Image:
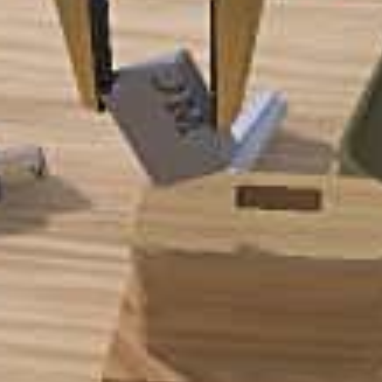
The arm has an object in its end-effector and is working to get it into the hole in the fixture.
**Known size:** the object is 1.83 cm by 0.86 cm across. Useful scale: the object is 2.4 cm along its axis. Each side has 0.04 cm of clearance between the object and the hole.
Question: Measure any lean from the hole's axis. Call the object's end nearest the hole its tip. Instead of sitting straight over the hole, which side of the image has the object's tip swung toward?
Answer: Right
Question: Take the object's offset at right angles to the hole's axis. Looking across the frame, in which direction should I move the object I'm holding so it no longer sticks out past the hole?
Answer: To the right.
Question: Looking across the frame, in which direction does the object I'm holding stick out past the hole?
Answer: To the left.
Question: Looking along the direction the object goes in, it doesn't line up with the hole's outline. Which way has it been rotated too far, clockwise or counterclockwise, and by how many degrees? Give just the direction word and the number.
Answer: clockwise 11
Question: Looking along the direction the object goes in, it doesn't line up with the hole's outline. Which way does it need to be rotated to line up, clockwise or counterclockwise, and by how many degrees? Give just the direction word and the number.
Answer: counterclockwise 11
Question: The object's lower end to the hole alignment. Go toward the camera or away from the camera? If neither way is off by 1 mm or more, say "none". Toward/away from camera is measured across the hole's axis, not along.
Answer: away
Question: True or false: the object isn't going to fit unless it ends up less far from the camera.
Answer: False
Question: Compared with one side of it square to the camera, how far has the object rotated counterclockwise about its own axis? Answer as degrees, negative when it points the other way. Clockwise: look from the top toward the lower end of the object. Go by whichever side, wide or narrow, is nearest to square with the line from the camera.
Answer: -32
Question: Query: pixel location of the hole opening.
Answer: [278, 198]
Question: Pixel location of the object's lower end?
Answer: [198, 169]
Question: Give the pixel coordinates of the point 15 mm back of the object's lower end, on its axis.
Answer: [163, 107]
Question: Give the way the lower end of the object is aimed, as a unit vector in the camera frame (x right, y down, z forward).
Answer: [0.43, 0.73, 0.53]
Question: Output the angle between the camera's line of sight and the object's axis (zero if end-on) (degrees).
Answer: 65
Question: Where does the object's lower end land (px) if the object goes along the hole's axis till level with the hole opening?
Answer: [199, 222]
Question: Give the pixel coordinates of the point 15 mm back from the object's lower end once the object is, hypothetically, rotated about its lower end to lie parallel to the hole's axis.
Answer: [196, 102]
